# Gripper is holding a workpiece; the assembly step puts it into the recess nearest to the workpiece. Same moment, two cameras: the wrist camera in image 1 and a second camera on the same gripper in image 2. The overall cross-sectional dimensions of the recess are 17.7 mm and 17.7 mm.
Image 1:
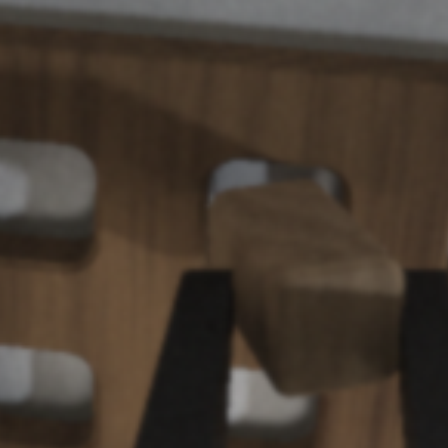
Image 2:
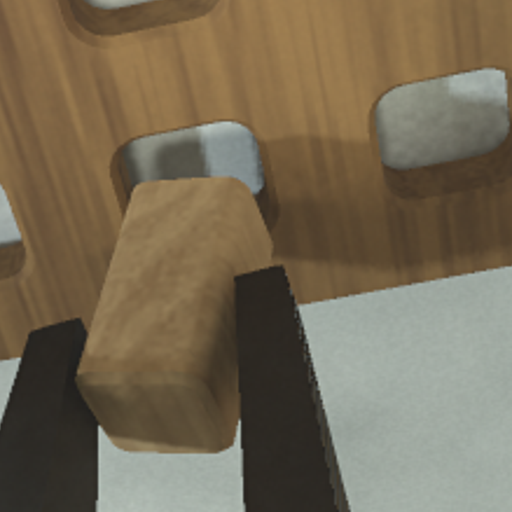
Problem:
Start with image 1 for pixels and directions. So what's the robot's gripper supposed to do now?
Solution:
Tilt the workpiece's rear end 16.6 deg left and 9.5 deg farther from the camera, pivoting on its tip. Twist it 5.4 deg clockwise, as seen from its rear end. Then slide it straight in.
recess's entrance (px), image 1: [273, 228]
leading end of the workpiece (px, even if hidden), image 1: [266, 238]
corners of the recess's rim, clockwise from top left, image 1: [209, 161], [348, 173], [334, 291], [202, 280]
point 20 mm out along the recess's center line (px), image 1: [268, 311]
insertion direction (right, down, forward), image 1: [0.00, -0.38, 0.93]
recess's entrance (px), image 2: [195, 191]
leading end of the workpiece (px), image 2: [204, 214]
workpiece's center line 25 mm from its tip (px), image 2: [161, 387]
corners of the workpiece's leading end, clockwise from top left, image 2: [137, 181], [240, 174], [270, 247], [171, 251]
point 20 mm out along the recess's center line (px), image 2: [204, 296]
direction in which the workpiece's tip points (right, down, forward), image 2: [0.21, -0.70, 0.69]
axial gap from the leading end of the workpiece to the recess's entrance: 4.1 mm
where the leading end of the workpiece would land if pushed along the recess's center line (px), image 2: [202, 195]
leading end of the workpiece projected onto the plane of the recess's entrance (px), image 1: [267, 222]
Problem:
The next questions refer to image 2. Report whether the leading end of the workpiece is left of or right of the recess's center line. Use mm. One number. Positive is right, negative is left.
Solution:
0.8
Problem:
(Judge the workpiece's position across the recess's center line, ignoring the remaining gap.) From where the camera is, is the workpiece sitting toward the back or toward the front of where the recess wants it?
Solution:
back
